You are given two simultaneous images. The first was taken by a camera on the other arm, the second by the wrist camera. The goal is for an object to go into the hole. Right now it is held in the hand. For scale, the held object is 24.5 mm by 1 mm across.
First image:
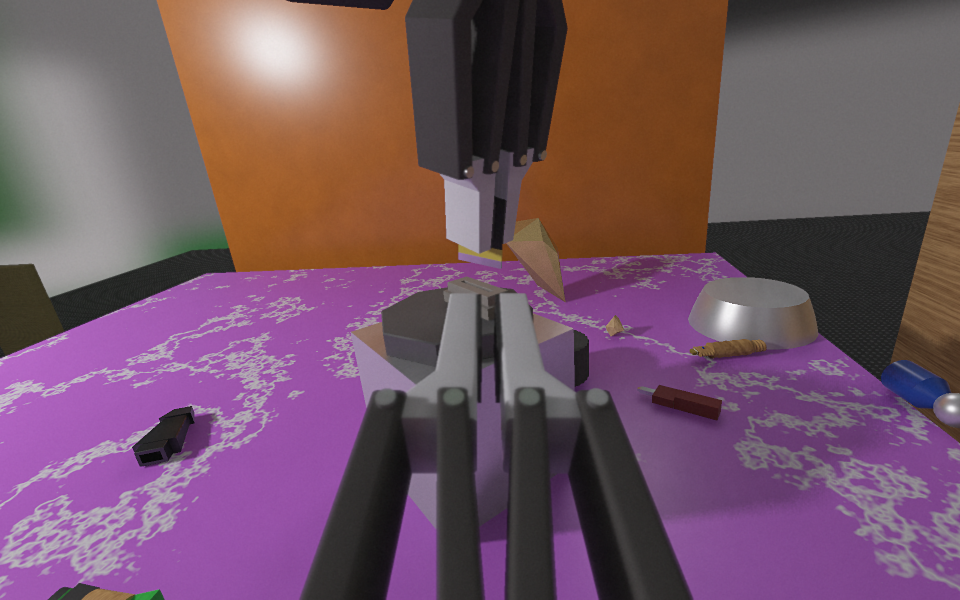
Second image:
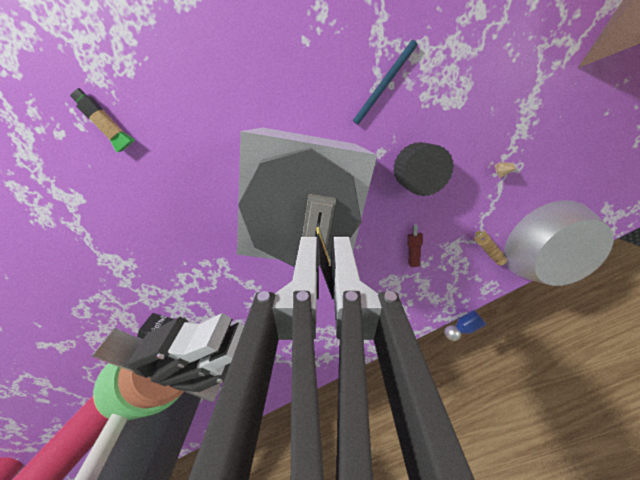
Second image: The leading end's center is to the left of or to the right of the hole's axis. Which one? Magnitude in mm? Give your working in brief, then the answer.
Leading end at (323, 240), hole at (317, 231)
Gap along the axis ≈ 11.3 mm
Pushed straight in, it lands at (322, 232)
Its miss has a component of 4.6 px to the right
Scale that way ≈ 1.59 px/mm
Offset = 4.6 / 1.59 = 2.9 mm
=> Right, 2.9 mm
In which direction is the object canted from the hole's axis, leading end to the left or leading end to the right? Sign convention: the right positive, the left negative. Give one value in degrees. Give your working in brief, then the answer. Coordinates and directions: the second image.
Leading end at (323, 240)
30 mm back along its center line: (325, 275)
If it were straight, that would be at (326, 267)
The difference has a component of 1.4 px to the left
At about 2.05 px/mm, that's 1.4 / 2.05 = 0.7 mm
Its back end leans asin(0.7 / 30) = 1° that way, so its leading end points to the right
=> 1
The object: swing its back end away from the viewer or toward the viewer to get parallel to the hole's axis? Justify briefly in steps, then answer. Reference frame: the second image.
If it were straight, the object would be seen about 26° from end-on
It's seen about 35° from end-on
Its back end leans 35 - 26 = 9° away from the viewer, so its leading end points toward the viewer
=> Toward
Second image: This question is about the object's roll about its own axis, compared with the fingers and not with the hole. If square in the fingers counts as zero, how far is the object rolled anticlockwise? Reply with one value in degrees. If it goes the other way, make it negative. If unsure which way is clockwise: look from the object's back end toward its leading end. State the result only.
16
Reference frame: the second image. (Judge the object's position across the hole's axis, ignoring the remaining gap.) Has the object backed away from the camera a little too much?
Yes
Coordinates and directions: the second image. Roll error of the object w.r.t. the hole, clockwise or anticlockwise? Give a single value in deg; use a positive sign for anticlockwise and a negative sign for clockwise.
26
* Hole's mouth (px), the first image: (476, 285)
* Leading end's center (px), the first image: (479, 263)
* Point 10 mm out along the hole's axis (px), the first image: (474, 267)
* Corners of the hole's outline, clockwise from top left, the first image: (461, 281), (464, 280), (493, 290), (489, 291)
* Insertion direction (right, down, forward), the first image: [0.09, 0.93, 0.35]
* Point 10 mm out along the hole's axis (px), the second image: (317, 238)
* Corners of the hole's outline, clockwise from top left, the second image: (319, 212), (322, 212), (315, 249), (312, 249)
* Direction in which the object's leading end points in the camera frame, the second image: [-0.04, -0.57, 0.82]
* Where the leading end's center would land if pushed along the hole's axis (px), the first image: (481, 284)
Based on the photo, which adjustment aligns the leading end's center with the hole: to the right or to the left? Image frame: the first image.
Left
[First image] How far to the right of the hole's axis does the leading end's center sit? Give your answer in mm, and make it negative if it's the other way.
2.8
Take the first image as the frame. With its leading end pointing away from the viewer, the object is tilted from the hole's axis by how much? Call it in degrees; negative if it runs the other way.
7
